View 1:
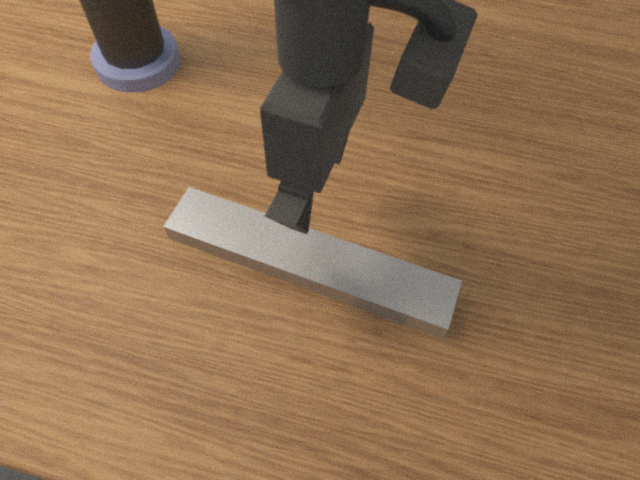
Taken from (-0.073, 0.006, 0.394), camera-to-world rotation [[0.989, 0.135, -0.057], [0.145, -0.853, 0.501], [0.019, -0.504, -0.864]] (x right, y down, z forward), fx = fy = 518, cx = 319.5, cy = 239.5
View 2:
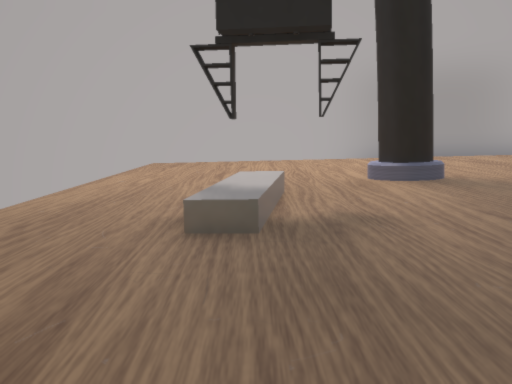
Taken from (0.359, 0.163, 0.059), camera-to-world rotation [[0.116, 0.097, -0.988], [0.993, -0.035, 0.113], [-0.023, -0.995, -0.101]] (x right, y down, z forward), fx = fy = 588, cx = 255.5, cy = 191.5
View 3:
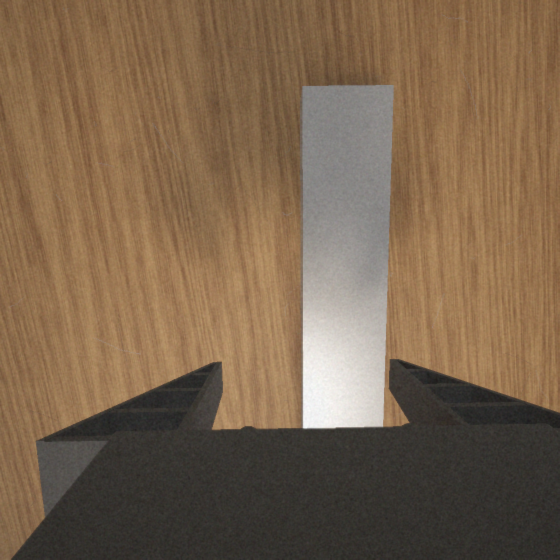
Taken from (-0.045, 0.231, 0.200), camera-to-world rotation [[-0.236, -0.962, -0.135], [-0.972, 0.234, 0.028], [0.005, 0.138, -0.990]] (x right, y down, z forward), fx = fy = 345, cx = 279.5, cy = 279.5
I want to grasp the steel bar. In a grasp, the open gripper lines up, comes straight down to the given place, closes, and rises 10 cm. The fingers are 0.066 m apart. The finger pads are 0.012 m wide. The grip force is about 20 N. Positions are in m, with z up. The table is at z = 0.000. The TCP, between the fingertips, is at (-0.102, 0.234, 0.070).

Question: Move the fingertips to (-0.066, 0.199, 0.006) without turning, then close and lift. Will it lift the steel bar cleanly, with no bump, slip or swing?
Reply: No
